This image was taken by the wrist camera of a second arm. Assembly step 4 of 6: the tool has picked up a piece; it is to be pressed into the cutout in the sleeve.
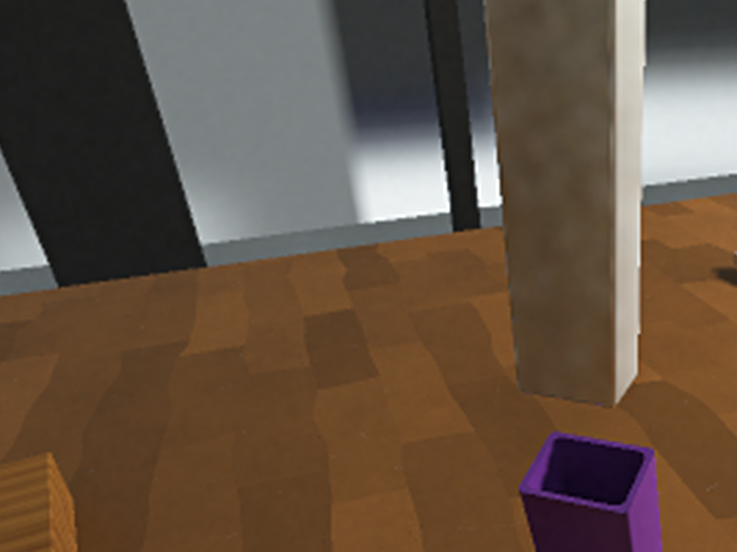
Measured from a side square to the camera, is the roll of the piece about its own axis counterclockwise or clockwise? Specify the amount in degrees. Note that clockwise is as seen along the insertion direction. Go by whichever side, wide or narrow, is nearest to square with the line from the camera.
22° clockwise
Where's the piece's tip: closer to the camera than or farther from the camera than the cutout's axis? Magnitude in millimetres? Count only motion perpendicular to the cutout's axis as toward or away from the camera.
1.3 mm closer
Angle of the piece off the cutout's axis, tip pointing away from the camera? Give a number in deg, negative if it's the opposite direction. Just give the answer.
-9
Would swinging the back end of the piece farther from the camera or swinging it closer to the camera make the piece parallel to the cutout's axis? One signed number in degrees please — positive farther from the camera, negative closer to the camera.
-9
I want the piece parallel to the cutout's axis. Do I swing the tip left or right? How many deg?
7° right
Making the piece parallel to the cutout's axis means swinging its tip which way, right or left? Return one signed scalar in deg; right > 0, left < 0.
7
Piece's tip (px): [578, 384]
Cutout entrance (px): [586, 469]
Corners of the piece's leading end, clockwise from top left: [547, 362], [632, 376], [611, 408], [521, 392]
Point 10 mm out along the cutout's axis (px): [581, 440]
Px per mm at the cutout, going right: 4.0
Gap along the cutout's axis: 28.3 mm
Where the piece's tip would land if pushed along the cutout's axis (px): [592, 472]
